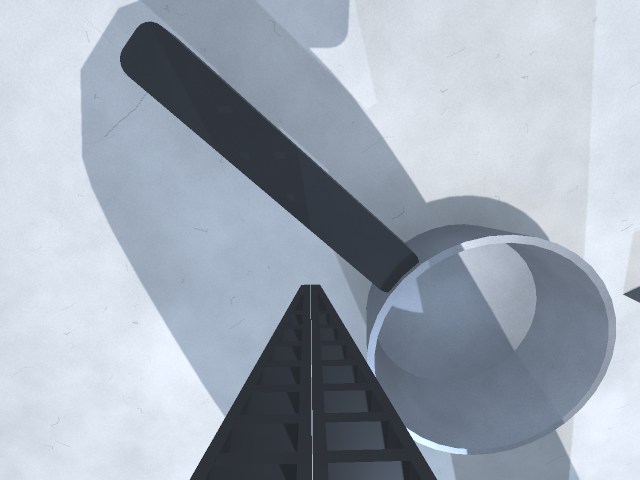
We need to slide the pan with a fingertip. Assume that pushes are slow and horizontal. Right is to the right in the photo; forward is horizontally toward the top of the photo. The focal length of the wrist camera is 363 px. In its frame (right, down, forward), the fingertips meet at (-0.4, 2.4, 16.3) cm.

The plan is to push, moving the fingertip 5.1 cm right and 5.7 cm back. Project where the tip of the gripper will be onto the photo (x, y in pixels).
(413, 397)

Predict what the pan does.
It slides, and turns counterclockwise by about 35° (seen from above).

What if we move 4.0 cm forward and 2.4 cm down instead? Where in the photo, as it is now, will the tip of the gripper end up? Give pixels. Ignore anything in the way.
(309, 196)
